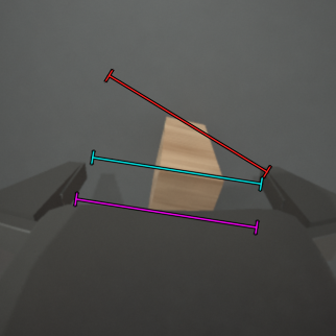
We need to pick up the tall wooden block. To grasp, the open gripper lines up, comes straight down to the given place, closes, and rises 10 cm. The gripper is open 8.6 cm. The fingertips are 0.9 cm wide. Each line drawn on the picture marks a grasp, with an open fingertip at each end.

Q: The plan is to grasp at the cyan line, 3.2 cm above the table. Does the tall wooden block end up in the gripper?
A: Yes.
